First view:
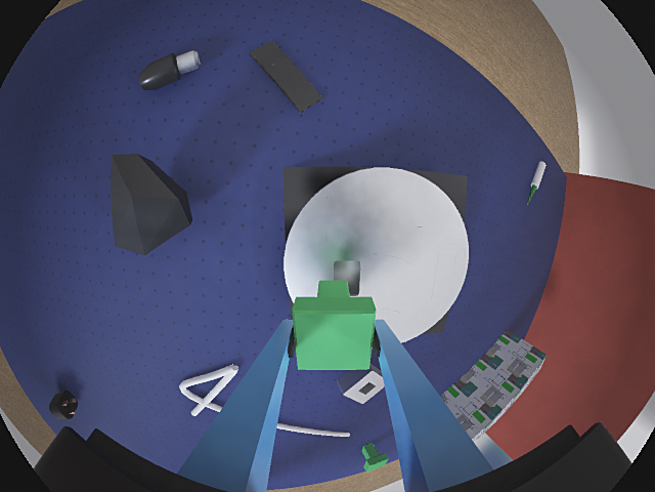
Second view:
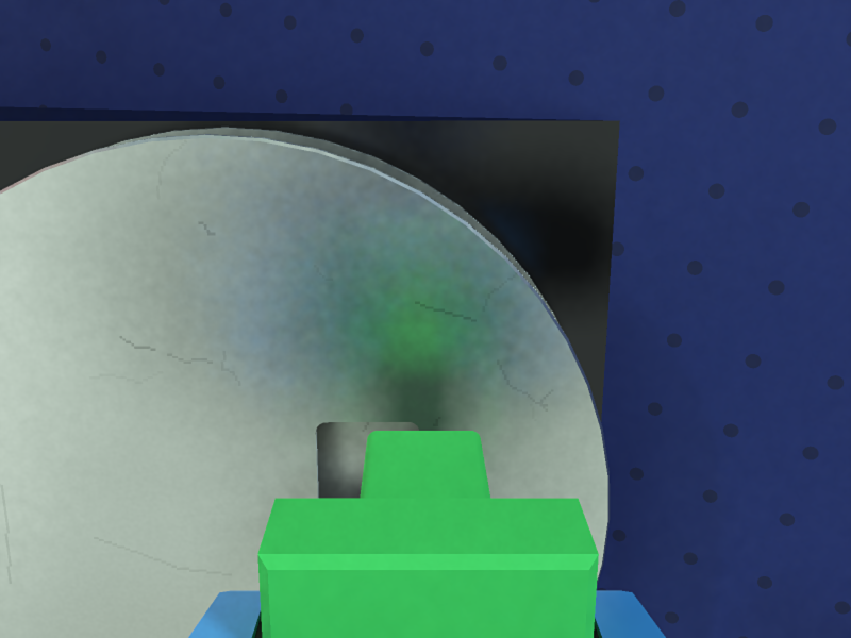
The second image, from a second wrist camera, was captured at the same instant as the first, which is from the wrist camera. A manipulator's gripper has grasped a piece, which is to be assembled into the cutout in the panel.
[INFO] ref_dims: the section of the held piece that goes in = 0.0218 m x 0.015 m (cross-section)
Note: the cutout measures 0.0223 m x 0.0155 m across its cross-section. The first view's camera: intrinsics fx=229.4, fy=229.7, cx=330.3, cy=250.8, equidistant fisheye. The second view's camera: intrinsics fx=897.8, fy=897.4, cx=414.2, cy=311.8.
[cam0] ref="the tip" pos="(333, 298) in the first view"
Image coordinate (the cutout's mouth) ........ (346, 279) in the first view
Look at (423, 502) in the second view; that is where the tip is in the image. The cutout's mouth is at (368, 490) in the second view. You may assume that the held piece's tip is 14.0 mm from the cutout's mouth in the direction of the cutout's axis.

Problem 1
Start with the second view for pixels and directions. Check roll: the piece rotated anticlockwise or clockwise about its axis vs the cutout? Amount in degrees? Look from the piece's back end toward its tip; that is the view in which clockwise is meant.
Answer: 0°
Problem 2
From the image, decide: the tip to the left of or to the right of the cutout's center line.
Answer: Right
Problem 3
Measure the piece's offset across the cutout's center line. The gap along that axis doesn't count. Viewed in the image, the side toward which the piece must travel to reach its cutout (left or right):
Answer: Left
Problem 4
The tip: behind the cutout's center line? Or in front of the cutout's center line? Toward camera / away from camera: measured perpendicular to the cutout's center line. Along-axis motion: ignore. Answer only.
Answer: In front
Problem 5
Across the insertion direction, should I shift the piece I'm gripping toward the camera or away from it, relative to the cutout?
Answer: I should shift it away from the camera.
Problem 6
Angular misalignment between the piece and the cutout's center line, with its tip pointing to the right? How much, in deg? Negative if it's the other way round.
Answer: 1
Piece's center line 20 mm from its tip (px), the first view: (333, 318)
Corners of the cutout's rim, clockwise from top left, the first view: (333, 260), (360, 260), (359, 295), (333, 296)
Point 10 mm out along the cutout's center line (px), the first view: (347, 286)
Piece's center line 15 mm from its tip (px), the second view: (424, 562)
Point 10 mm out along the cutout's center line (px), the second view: (365, 523)
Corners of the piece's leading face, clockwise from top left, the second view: (373, 433), (473, 433), (471, 567), (375, 567)
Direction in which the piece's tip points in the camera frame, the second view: [0.00, -0.28, 0.96]
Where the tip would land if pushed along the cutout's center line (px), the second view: (421, 457)
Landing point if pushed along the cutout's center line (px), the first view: (333, 287)
